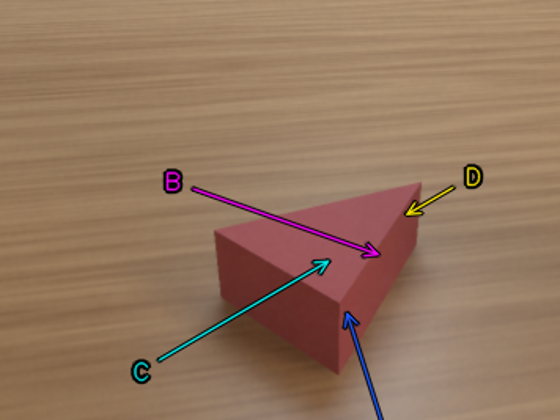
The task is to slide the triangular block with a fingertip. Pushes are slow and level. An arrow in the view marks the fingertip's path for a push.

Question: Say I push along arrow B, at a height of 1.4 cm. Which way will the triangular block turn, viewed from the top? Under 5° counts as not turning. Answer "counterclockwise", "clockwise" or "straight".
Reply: clockwise
